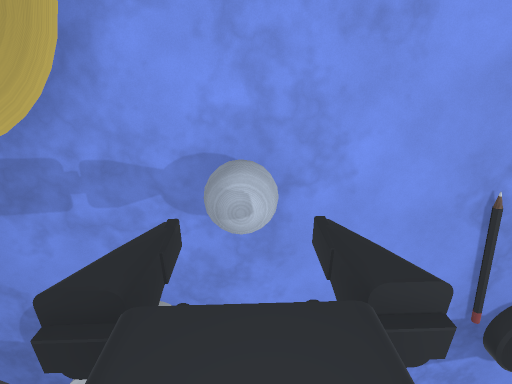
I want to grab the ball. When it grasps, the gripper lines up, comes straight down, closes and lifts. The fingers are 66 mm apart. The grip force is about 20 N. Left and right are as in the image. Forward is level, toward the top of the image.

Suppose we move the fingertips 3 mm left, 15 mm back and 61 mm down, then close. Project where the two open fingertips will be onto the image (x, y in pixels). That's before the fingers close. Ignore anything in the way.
(196, 205) and (287, 204)

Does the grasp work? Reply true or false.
true

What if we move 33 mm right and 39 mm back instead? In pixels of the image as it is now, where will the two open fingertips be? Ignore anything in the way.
(247, 292) and (364, 289)

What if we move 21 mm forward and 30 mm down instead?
(188, 173) and (304, 172)

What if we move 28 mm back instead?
(186, 278) and (308, 275)

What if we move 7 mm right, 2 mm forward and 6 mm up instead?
(193, 234) and (331, 231)

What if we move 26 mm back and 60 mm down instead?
(202, 220) and (291, 218)

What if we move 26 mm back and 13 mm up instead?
(180, 293) and (314, 289)

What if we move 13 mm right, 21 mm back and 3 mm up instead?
(209, 269) and (335, 266)

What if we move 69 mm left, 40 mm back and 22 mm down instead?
(83, 271) and (190, 268)
